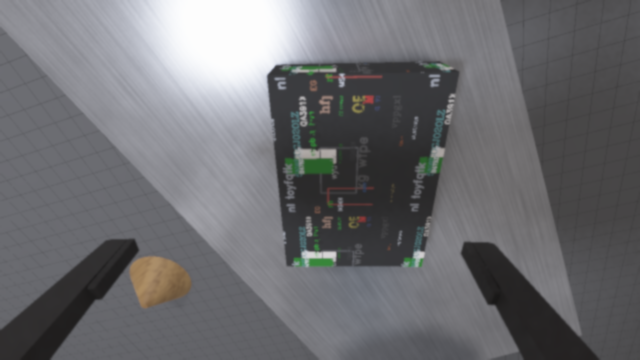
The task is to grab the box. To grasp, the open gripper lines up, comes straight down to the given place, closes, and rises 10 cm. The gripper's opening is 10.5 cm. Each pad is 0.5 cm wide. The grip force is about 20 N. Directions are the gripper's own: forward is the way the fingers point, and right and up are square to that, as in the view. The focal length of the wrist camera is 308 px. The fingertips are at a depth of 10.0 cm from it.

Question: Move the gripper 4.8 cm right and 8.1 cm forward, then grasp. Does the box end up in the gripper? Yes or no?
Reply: No
